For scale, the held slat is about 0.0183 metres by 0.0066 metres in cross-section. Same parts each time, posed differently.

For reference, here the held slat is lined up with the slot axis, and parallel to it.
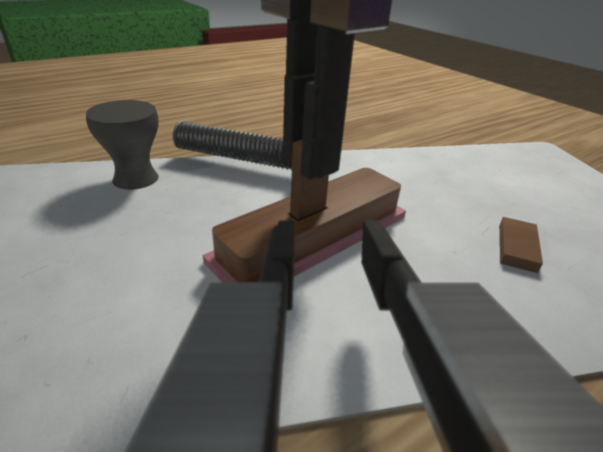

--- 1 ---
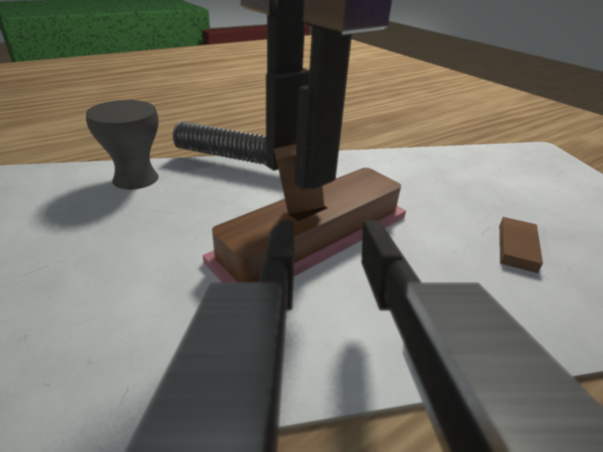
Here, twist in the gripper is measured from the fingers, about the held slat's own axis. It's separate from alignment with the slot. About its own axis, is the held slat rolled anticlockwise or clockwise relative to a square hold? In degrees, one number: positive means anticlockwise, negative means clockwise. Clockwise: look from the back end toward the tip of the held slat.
-31

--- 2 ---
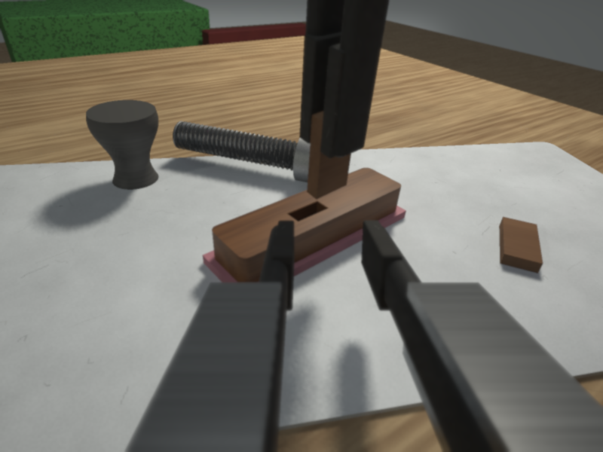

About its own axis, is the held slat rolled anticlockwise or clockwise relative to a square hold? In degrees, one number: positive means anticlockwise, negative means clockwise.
0

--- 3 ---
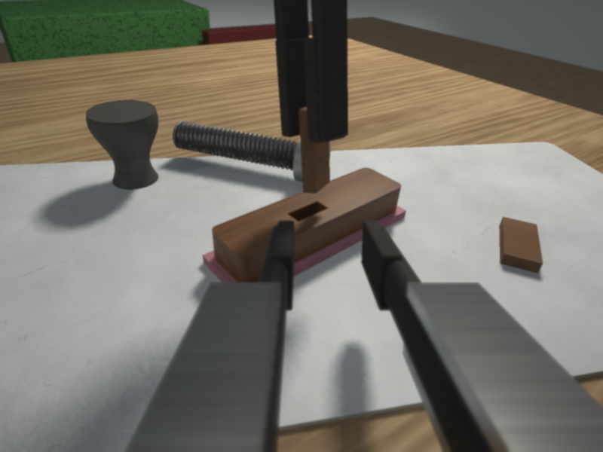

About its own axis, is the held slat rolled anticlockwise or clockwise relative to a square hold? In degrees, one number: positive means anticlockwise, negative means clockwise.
25

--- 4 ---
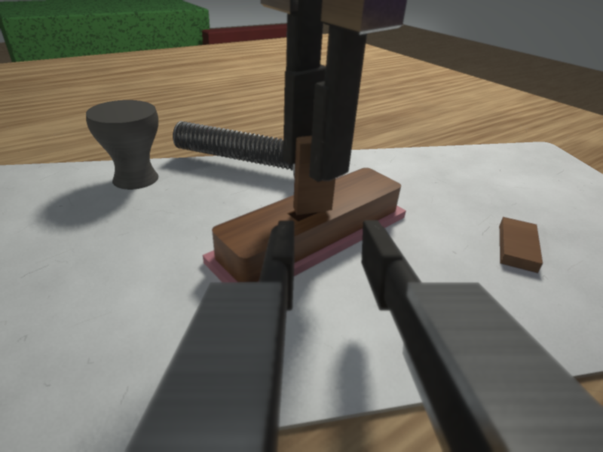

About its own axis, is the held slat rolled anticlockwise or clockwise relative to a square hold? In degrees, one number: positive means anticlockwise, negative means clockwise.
-24
